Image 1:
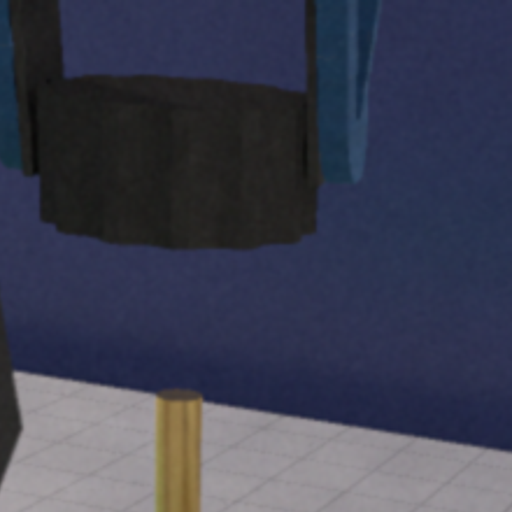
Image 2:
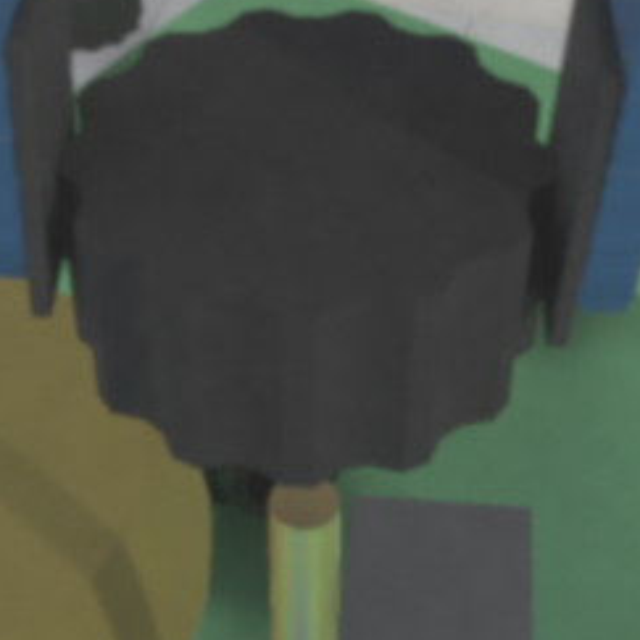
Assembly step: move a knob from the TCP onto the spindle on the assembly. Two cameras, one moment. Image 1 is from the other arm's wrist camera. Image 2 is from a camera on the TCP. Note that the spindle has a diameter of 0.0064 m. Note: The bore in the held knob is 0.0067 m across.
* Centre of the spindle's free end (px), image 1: (178, 395)
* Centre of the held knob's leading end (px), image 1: (179, 223)
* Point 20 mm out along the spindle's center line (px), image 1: (180, 249)
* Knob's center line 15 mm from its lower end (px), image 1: (180, 106)
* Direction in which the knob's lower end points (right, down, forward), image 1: [-0.07, 0.92, 0.38]
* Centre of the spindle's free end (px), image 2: (304, 502)
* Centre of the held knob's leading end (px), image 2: (305, 314)
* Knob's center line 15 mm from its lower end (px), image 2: (305, 164)
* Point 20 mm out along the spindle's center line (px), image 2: (304, 344)
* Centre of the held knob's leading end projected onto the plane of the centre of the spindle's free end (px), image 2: (305, 502)
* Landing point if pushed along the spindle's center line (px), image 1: (178, 395)
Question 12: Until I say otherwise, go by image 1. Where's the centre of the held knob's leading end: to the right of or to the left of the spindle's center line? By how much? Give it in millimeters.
0 mm
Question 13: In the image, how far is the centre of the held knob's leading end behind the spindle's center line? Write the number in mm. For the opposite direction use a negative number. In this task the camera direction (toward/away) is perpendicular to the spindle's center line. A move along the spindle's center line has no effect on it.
0
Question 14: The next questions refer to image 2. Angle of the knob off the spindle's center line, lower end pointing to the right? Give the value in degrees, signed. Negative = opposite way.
0
